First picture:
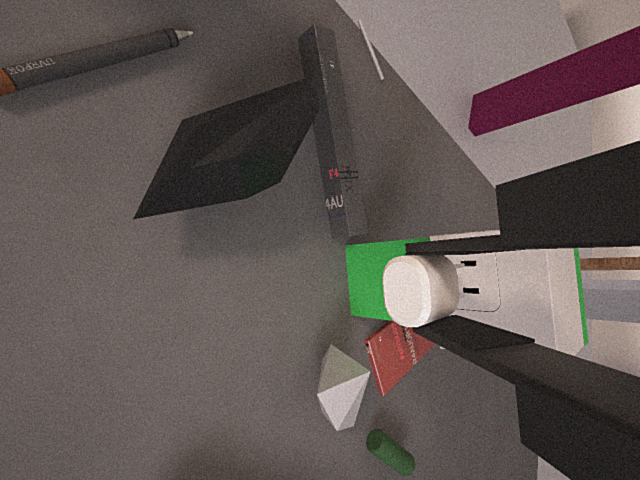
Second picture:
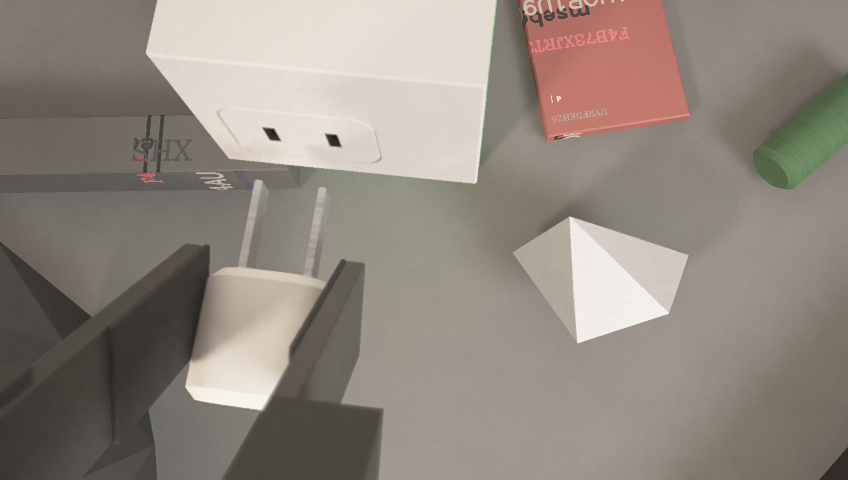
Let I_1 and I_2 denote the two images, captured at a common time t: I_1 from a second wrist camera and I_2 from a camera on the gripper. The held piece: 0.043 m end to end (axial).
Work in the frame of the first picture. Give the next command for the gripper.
It's lined up and straight, so guide it straight in.
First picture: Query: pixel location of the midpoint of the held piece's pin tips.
(459,279)
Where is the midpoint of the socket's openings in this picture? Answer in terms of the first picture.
(469,277)
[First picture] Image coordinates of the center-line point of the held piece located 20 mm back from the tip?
(435,284)
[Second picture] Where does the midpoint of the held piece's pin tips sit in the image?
(293,188)
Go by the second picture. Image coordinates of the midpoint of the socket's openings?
(302,137)
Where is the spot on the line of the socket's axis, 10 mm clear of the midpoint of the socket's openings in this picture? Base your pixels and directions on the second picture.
(295,184)
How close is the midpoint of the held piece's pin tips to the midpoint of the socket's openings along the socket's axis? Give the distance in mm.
11.0 mm
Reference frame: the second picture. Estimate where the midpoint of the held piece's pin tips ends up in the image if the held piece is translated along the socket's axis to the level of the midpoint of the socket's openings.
(302,136)
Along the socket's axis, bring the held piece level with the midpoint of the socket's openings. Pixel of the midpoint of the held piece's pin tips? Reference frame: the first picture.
(470,277)
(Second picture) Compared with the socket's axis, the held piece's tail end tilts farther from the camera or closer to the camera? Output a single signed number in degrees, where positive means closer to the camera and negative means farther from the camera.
1.1
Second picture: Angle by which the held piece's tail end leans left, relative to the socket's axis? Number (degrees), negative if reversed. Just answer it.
1.0
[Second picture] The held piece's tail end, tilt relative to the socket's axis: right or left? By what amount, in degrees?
1.0° left
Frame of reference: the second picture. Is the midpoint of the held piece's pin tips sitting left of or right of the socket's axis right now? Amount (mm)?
0.1 mm left
